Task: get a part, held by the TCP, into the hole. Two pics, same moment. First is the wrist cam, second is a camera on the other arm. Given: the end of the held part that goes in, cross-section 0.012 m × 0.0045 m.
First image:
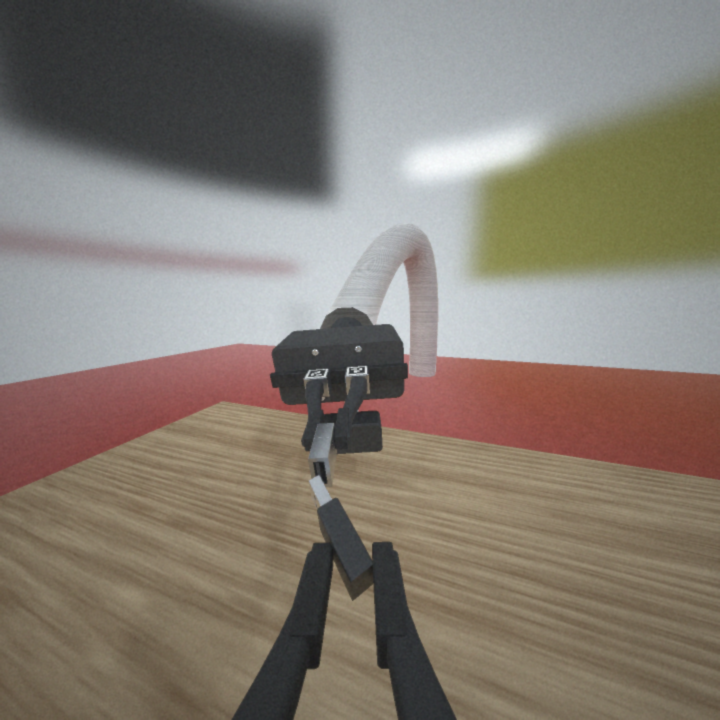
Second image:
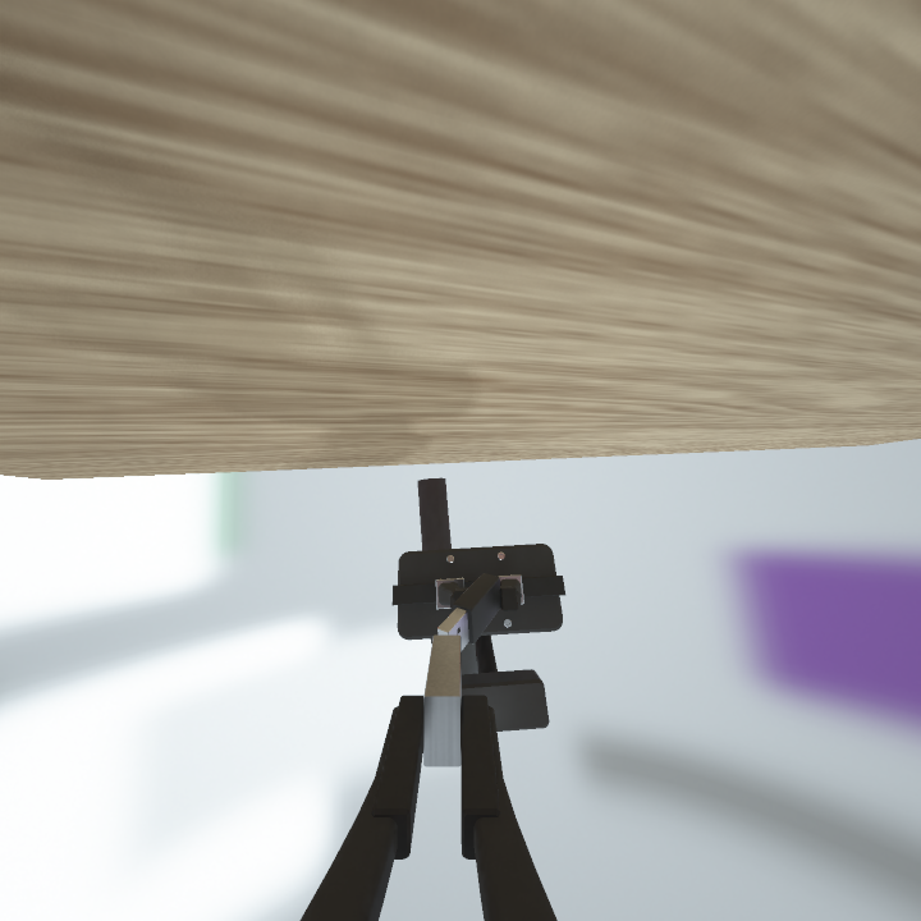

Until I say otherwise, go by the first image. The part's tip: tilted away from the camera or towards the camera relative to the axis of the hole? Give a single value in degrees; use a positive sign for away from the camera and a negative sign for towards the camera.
-1
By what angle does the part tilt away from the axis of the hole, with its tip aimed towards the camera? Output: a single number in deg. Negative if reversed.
1
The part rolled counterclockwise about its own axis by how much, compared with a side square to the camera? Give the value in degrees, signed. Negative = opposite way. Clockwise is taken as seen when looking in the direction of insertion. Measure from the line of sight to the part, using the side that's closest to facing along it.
-10
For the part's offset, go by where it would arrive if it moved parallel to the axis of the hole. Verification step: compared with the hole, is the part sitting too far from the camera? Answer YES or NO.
YES
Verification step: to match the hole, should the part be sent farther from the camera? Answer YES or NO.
NO
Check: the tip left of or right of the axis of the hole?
Left
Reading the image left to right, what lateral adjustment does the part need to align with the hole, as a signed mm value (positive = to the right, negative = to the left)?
+1 mm
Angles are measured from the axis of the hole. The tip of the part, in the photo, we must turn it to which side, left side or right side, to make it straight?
right
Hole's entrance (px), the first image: [320, 473]
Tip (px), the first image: [315, 486]
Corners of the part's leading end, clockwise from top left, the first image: [308, 480], [319, 474], [321, 493], [311, 498]
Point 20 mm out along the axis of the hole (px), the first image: [311, 518]
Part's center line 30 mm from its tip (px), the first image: [353, 564]
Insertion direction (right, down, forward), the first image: [0.00, -0.34, 0.94]
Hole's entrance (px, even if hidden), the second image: [447, 661]
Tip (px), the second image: [444, 646]
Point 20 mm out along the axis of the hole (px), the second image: [449, 626]
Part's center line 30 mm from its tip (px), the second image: [486, 596]
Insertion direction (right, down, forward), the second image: [0.00, 0.00, -1.00]
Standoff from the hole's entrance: 6 mm
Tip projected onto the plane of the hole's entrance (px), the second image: [442, 658]
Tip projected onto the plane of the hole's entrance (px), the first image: [317, 474]
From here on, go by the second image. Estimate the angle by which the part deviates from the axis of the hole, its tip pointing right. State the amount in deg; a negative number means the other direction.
-30
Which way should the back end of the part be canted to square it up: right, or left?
It should be canted left.
